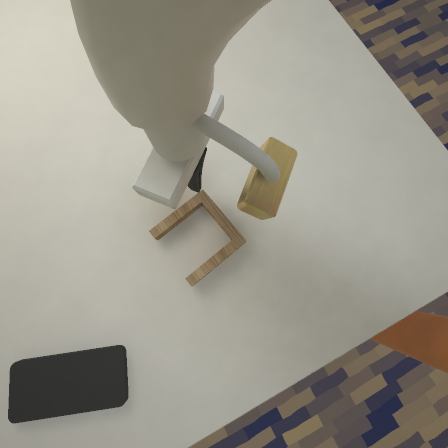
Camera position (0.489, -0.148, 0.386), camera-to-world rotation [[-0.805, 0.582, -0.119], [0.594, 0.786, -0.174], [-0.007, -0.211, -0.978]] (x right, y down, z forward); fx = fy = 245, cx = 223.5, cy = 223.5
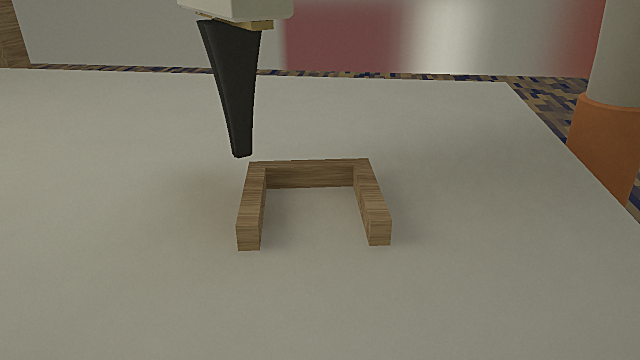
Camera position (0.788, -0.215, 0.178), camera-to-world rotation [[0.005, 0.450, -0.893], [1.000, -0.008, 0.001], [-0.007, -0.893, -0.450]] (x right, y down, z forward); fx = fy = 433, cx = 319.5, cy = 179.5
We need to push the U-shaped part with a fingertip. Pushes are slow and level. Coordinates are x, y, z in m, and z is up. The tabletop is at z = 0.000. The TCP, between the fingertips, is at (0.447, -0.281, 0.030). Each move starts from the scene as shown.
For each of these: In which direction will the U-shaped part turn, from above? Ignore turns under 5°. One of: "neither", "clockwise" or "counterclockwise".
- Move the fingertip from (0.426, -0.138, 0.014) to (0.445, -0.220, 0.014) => counterclockwise
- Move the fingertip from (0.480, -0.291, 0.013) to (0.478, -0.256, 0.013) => neither
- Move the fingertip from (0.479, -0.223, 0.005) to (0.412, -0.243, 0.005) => neither
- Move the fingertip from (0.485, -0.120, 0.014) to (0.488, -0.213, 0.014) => clockwise
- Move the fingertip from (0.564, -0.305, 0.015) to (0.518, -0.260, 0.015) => counterclockwise
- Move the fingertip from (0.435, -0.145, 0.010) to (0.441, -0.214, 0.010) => counterclockwise
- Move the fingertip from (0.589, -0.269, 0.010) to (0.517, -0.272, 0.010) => clockwise
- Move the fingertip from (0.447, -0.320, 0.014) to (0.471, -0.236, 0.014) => neither
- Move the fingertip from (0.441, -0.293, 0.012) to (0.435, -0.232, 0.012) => clockwise
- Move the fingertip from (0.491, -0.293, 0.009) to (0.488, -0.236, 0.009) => counterclockwise
